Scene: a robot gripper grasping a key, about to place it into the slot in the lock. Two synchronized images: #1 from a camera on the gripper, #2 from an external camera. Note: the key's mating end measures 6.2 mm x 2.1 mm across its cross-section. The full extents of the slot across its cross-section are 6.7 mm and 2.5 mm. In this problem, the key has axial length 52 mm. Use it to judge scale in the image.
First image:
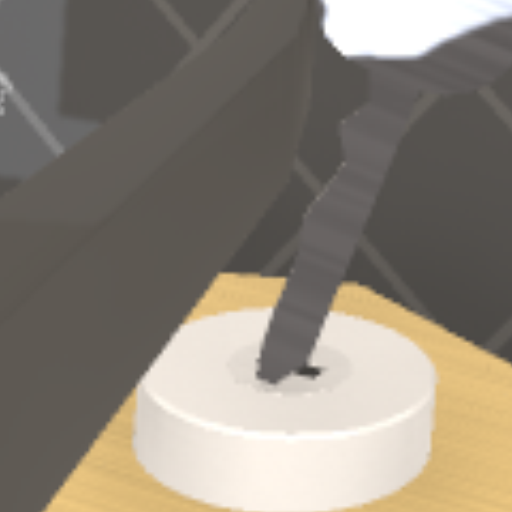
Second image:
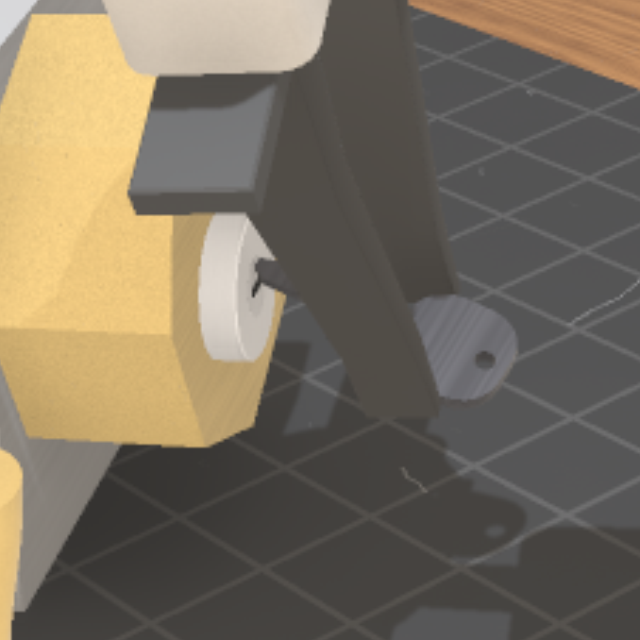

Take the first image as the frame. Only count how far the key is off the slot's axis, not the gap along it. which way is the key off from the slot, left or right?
left
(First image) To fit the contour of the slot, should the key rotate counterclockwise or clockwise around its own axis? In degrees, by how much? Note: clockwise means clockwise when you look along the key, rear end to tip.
Unclear from this view: probably between 46° clockwise and 16° clockwise. I'd look again from closer, or from another side.
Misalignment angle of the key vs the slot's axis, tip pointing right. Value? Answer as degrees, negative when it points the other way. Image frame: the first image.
-18
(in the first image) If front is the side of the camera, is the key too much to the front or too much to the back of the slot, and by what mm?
Too much to the front, 4.4 mm.
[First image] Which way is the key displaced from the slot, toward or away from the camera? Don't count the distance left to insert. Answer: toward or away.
toward
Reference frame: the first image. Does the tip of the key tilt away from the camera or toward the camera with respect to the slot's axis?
Toward
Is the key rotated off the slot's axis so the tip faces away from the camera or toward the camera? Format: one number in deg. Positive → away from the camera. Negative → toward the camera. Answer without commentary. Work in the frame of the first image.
-11
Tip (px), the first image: [265, 378]
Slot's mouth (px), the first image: [290, 366]
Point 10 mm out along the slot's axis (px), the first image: [299, 266]
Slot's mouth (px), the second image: [256, 286]
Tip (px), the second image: [257, 263]
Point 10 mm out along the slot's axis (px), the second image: [307, 288]
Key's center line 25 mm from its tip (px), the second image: [374, 316]
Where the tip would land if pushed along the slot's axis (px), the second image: [254, 263]
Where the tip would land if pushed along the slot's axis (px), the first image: [265, 385]
